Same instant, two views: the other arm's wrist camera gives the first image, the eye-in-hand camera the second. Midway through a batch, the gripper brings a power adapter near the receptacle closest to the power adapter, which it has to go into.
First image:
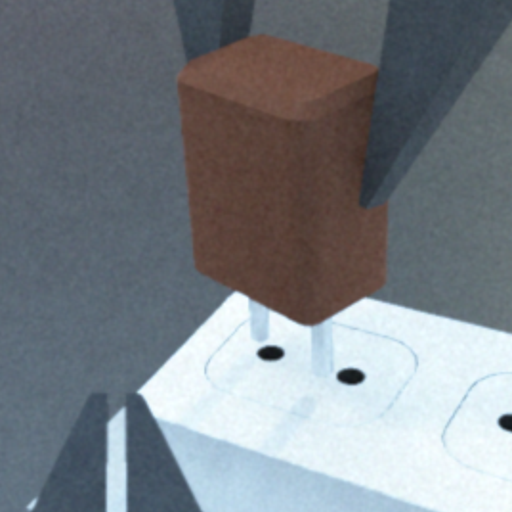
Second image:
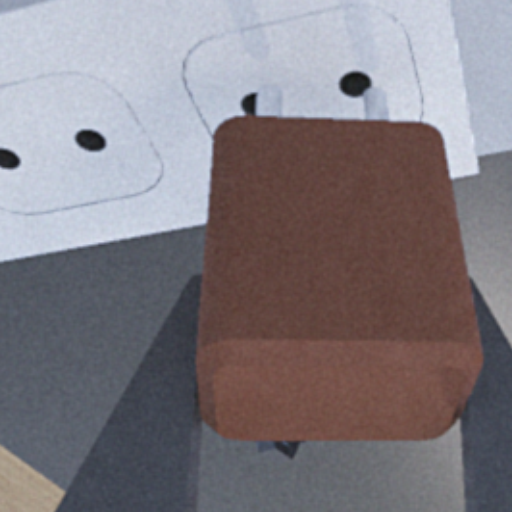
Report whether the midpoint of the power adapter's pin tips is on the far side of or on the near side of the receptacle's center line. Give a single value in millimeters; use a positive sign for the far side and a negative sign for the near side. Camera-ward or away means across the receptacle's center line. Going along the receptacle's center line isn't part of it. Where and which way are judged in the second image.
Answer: -3
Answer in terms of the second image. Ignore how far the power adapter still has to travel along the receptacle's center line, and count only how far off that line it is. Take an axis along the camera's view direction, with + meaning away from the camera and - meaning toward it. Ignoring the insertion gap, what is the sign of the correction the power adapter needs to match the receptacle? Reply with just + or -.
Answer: +
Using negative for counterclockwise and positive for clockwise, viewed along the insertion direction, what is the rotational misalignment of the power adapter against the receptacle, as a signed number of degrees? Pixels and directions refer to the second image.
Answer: +19.5°
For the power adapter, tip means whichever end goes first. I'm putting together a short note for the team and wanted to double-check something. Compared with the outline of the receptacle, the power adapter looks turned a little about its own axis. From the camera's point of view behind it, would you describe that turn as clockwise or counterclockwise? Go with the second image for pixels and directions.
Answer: Clockwise
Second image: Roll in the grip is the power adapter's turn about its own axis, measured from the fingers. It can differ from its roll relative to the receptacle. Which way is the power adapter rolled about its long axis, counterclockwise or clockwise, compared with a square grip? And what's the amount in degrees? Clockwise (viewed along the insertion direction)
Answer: 4.5° clockwise
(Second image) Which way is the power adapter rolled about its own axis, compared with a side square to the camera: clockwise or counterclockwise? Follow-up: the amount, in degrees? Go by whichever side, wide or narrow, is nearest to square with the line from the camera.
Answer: 6.1° clockwise
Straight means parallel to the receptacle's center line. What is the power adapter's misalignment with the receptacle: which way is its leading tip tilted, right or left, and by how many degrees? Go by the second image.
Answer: Left, 2.1 degrees
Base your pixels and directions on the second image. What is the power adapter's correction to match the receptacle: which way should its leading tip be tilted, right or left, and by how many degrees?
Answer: Right, 2.1 degrees
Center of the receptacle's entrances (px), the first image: (310, 364)
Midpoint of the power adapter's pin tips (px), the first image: (290, 354)
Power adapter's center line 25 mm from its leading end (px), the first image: (286, 253)
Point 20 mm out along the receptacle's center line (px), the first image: (310, 286)
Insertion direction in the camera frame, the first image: [0.10, 0.79, 0.61]
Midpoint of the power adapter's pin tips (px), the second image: (322, 92)
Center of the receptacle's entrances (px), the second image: (305, 95)
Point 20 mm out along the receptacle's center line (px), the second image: (303, 171)
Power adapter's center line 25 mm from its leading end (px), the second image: (327, 193)
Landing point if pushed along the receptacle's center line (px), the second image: (322, 83)
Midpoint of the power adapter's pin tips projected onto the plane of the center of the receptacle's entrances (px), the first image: (290, 364)
